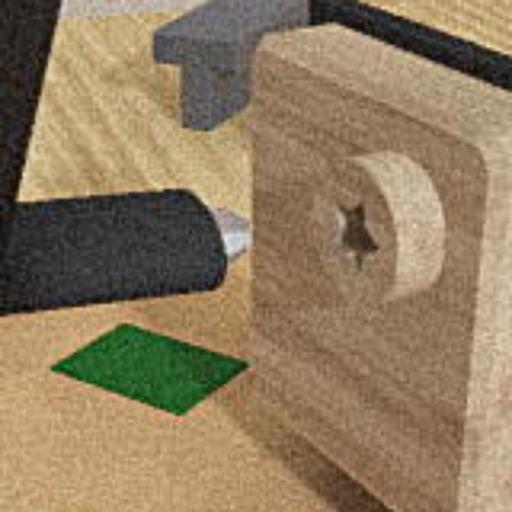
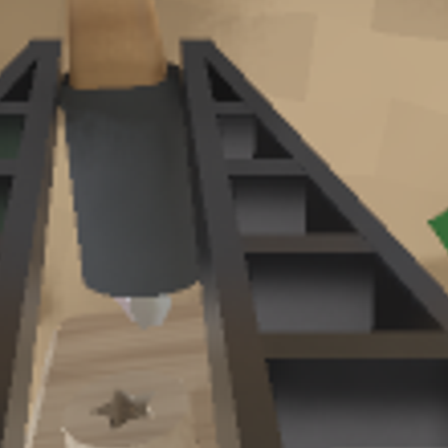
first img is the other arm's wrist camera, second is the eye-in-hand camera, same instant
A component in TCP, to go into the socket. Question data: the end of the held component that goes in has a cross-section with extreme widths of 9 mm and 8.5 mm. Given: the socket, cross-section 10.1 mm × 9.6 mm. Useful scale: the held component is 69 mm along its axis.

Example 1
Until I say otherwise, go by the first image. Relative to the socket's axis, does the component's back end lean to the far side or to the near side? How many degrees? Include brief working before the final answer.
Tip at (245, 233)
20 mm back along its center line: (88, 250)
If it were straight, that would be at (92, 270)
The difference has a component of 0.5 px to the near side
At about 3.25 px/mm, that's 0.5 / 3.25 = 0.2 mm
Its back end leans asin(0.2 / 20) = 1° that way, so its tip points to the far side
Answer: near side, 1°

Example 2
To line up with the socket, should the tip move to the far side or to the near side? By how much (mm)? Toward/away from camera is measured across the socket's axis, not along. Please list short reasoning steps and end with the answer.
The first image: tip at (245, 233), socket at (353, 234)
The second image: tip at (148, 321), socket at (126, 407)
Let g be the gap along the axis, d the offset away from the first image's camera, and s the offset downward in the first image
s ≈ -3.2 mm
In the first image it looks 12.5 mm out along the axis: 0.84 g + 0.54 d + 0.01 s = 12.5
In the second image it looks 4.9 mm across the axis (right is positive): 0.95 d - 0.32 s = 4.9
Solving: g = 12.3 mm, d = 4.1 mm
Answer: near side, 4.1 mm

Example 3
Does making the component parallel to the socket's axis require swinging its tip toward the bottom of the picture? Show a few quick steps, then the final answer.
Tip at (245, 233)
20 mm back along its center line: (88, 250)
If it were straight, that would be at (92, 270)
The difference has a component of 20.8 px toward the top of the picture
At about 9.0 px/mm, that's 20.8 / 9.0 = 2.3 mm
Its back end leans asin(2.3 / 20) = 7° that way, so its tip points toward the bottom of the picture
Answer: no

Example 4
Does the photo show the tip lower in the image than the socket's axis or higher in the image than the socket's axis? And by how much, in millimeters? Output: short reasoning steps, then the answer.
Tip at (245, 233), socket at (353, 234)
Gap along the axis ≈ 12.2 mm
Pushed straight in, it lands at (329, 213)
Its miss has a component of 26.2 px toward the top of the picture
Scale that way ≈ 8.25 px/mm
Offset = 26.2 / 8.25 = 3.2 mm
Answer: higher, 3.2 mm

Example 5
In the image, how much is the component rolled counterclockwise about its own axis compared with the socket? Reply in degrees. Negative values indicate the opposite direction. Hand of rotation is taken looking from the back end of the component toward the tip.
-5

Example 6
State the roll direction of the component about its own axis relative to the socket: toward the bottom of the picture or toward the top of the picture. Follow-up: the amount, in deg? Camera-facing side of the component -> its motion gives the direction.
down, 5°
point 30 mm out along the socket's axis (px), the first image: (130, 290)
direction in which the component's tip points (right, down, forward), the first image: [0.87, -0.15, 0.47]
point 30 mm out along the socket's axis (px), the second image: (93, 197)
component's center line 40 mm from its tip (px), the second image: (115, 46)
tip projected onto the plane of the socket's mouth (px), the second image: (162, 407)

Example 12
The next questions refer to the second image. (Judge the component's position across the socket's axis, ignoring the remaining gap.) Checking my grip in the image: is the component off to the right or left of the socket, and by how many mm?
Right, 5.0 mm

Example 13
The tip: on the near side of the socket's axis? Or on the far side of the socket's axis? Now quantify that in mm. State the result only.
near side, 1.6 mm
